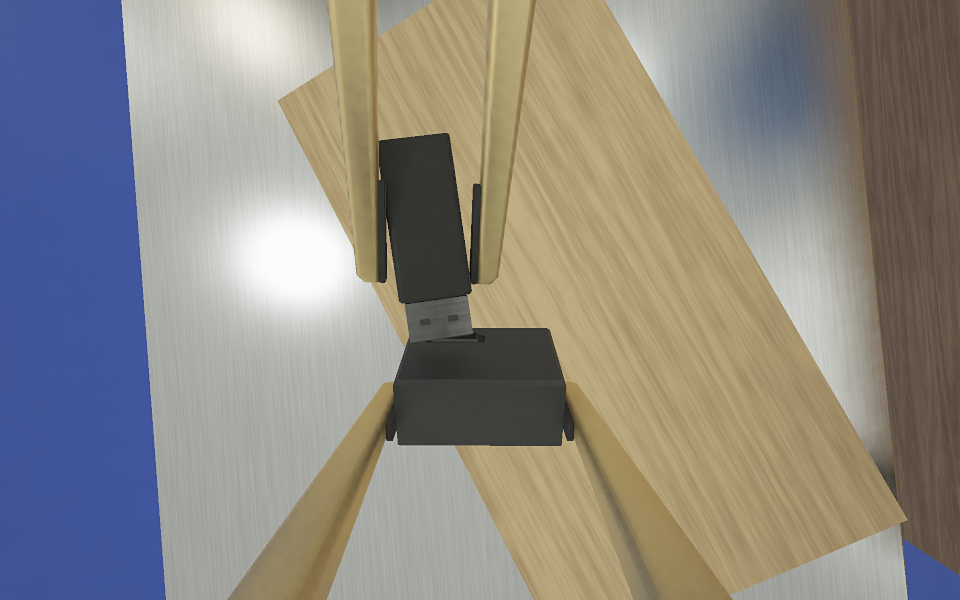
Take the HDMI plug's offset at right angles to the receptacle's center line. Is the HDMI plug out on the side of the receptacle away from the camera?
No

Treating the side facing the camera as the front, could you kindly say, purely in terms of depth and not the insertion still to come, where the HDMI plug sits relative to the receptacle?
In front of it

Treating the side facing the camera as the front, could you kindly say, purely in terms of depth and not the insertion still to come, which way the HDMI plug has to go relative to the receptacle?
Toward the back

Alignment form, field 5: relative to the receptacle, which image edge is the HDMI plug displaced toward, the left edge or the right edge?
Left edge

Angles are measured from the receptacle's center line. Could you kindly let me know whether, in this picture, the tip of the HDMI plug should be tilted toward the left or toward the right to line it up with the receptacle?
The tip should be tilted toward the left.

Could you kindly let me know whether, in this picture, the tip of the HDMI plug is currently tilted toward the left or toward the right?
The tip is tilted toward the right.

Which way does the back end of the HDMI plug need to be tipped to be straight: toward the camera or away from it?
The back end needs to be tipped toward the camera.

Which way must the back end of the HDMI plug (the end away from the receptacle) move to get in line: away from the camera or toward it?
Toward it
